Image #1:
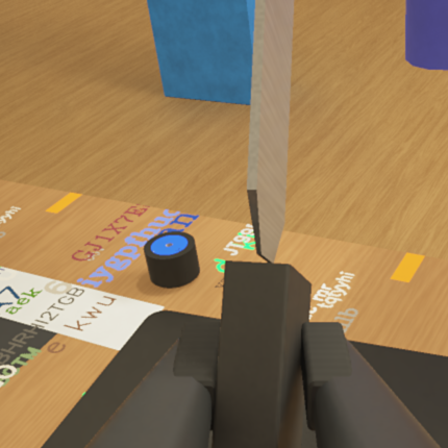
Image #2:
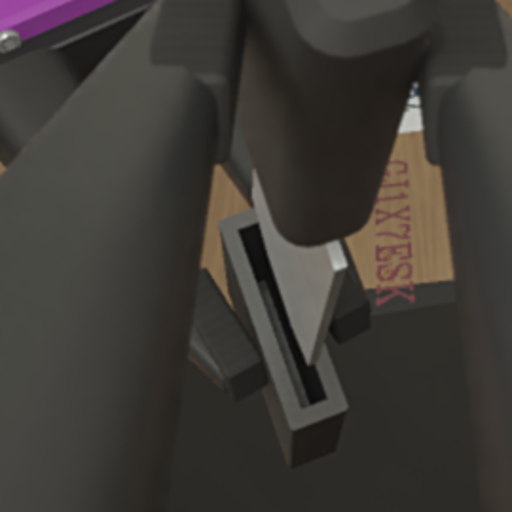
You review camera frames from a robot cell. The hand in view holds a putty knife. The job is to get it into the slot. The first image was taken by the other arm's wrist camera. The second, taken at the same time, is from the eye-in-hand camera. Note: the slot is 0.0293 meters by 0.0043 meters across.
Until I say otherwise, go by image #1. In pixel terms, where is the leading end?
x=265, y=259
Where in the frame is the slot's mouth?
x=273, y=273
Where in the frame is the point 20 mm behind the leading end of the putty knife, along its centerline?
x=271, y=133
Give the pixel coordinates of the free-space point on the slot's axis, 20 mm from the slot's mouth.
x=282, y=149
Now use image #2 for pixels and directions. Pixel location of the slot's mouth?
x=281, y=312
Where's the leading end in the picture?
x=282, y=290
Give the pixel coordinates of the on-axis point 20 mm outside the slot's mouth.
x=281, y=280
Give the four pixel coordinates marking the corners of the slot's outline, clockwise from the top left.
x=237, y=229, x=262, y=220, x=327, y=399, x=301, y=409
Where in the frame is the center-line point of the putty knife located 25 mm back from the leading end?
x=288, y=247
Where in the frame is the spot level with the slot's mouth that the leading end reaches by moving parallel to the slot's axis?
x=282, y=293
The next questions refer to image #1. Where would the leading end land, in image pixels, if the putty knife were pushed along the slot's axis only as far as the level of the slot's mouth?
x=264, y=271
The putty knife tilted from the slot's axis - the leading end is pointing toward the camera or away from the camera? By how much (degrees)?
toward, 1 degree
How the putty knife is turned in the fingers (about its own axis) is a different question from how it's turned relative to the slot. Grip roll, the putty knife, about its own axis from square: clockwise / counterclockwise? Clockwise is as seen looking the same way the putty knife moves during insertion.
counterclockwise
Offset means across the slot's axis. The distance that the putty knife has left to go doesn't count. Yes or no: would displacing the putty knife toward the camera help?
No
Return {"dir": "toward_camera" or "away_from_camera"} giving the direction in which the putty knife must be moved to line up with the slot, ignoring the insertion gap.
{"dir": "away_from_camera"}
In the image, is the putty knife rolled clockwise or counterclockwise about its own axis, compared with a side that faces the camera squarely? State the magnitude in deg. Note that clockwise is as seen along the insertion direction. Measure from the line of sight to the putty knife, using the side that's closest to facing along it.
clockwise, 10 degrees
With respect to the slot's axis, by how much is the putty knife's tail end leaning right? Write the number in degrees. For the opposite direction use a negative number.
-1
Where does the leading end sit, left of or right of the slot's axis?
left
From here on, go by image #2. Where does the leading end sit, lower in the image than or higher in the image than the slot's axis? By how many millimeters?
higher, 2.9 mm
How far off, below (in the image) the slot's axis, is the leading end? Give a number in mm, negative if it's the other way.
-2.9
